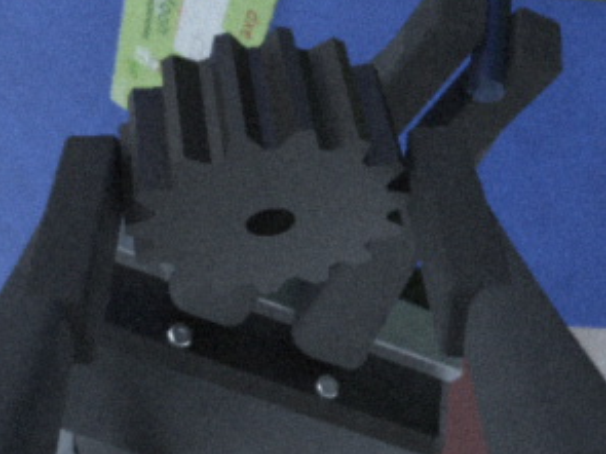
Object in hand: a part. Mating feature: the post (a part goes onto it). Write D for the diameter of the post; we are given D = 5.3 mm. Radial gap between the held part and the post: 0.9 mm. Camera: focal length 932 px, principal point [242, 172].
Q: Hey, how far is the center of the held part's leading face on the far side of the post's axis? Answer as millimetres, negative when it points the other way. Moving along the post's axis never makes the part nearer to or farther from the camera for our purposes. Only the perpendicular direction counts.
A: 6.4

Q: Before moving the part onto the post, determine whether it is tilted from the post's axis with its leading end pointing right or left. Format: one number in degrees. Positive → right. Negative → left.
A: -19

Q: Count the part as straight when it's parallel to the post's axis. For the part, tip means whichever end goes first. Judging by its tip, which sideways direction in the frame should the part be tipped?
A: Right

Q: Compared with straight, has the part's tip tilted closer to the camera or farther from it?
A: Farther from the camera.
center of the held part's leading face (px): [253, 123]
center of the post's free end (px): [485, 95]
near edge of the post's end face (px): [487, 88]
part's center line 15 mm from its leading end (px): [267, 206]
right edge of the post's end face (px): [497, 97]
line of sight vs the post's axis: 51°
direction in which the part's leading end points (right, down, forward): [-0.13, -0.80, 0.59]
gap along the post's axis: 7.3 mm
